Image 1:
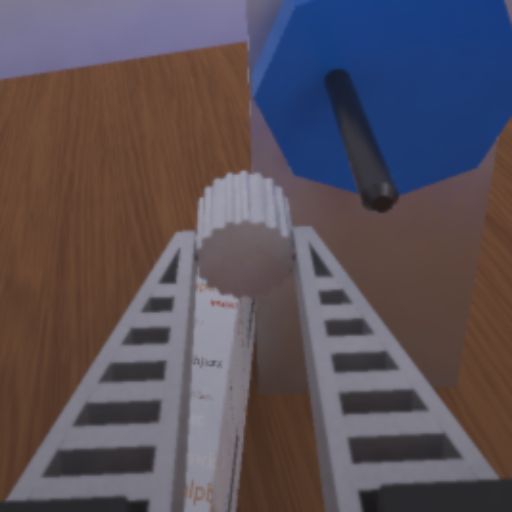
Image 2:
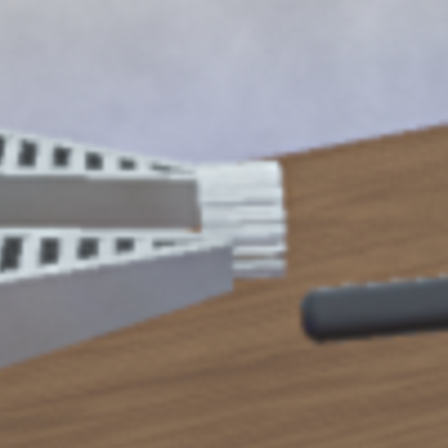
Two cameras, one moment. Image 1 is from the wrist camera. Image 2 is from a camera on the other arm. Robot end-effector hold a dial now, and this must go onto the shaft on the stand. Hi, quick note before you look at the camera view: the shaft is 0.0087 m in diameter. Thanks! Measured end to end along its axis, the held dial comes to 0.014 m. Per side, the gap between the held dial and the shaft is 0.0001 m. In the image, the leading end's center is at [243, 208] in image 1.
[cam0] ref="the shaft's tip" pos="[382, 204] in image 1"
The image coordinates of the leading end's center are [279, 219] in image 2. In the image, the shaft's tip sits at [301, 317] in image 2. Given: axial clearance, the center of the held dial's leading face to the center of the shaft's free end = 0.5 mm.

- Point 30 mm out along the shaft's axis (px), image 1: [431, 339]
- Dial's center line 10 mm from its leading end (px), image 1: [244, 245]
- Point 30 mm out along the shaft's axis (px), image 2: [104, 336]
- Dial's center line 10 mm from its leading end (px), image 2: [222, 222]
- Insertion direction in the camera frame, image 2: [0.99, -0.09, 0.10]
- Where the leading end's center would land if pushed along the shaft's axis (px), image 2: [282, 218]
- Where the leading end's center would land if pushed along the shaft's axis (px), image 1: [243, 206]
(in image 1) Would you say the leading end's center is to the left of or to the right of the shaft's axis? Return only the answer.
Left
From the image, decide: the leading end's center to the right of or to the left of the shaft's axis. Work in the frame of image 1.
Left
